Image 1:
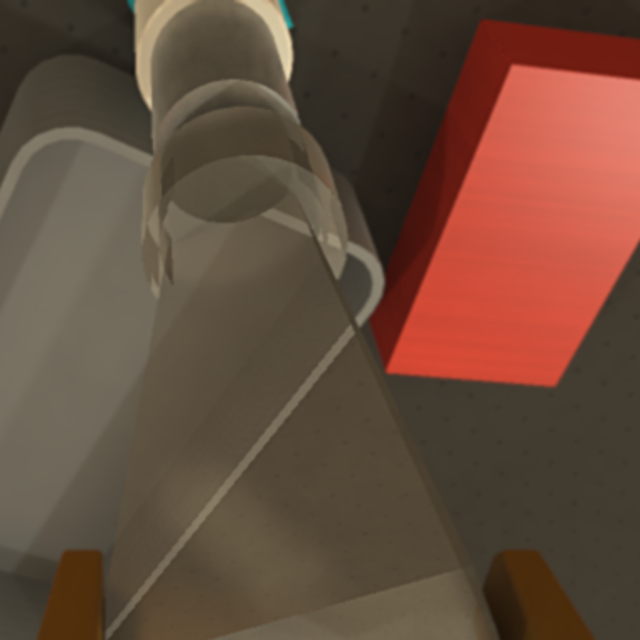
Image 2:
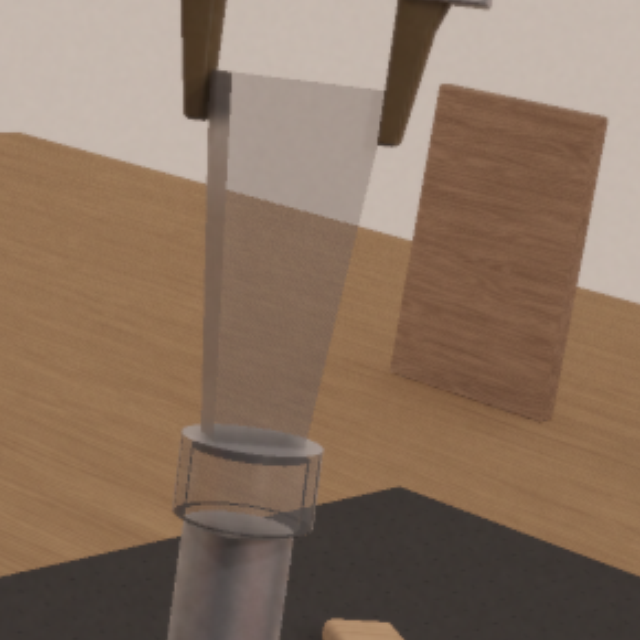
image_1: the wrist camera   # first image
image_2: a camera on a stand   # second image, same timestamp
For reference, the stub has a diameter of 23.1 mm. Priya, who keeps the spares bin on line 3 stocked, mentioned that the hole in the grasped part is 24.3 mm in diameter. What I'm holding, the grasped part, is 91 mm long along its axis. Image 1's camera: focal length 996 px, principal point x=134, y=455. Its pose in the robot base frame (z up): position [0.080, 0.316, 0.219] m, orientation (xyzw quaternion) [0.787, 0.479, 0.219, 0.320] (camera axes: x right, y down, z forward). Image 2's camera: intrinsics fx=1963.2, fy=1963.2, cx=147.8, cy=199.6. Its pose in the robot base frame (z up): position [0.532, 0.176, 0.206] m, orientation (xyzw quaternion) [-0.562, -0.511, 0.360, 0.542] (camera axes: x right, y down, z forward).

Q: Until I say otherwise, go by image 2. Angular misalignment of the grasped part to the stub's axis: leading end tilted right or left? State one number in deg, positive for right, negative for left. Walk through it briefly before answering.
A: Leading end at x=242, y=519
50 mm back along its center line: x=273, y=278
If it were straight, that would be at x=275, y=278
The difference has a component of 2.0 px left
At about 4.94 px/mm, that's 2.0 / 4.94 = 0.4 mm
Its tail end leans asin(0.4 / 50) = 0° that way
Answer: 0
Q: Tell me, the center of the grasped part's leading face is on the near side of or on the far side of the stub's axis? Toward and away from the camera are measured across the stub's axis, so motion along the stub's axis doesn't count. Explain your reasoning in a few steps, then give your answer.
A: Image 2: leading end at x=242, y=519, stub at x=238, y=525
Image 1: leading end at x=236, y=198, stub at x=228, y=154
Let g be the gap along the axis, d the offset away from image 2's camera, and s the offset to the right in image 2
s ≈ 0.5 mm
In image 2 it looks 1.3 mm out along the axis: 0.97 g + 0.23 d = 1.3
In image 1 it looks 6.6 mm out along the axis: 0.42 g - 0.9 d + 0.06 s = 6.6
Solving: g = 2.8 mm, d = -6.0 mm
Answer: Near side
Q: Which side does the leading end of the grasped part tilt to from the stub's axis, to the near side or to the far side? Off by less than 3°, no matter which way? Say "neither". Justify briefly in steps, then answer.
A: If it were straight, the grasped part would be seen about 77° from end-on
It's seen about 77° from end-on
Its tail end leans 77 - 77 = 0°
Answer: neither
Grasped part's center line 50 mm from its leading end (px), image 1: x=265, y=397
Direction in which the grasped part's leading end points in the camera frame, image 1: [0.01, -0.66, 0.75]
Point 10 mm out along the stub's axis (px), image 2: x=245, y=478
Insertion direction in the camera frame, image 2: [-0.13, 0.99, 0.07]
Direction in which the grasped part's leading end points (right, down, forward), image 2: [-0.12, 0.99, 0.07]
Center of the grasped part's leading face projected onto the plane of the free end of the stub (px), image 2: x=240, y=532
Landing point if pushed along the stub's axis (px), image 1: x=235, y=189
